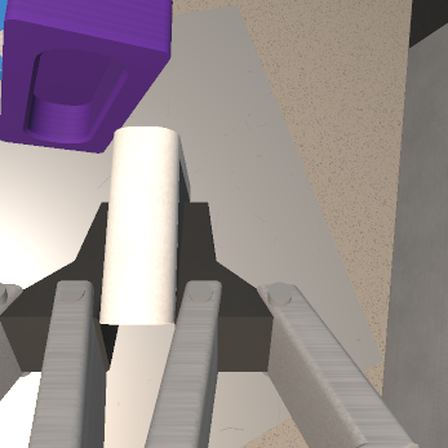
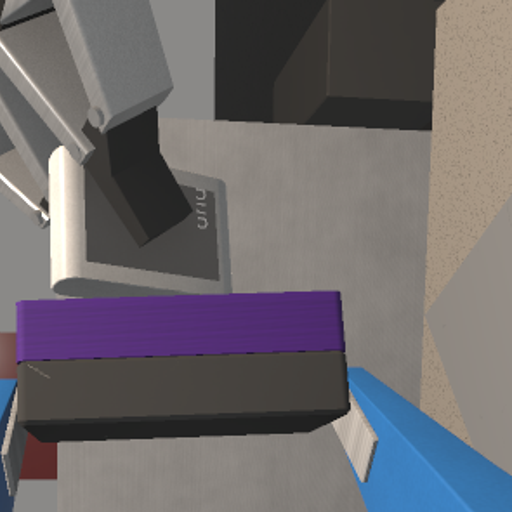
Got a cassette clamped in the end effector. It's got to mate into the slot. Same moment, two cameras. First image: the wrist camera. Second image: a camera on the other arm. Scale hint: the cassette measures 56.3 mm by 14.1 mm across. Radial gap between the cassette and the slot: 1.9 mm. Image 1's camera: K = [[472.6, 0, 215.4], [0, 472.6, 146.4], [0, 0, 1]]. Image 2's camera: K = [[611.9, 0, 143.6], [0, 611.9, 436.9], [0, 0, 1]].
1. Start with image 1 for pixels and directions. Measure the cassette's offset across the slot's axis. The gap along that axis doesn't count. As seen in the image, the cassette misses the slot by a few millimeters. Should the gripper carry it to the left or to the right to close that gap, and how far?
To the left, 24.3 mm

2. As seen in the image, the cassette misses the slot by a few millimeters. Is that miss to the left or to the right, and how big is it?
To the right, 24.3 mm
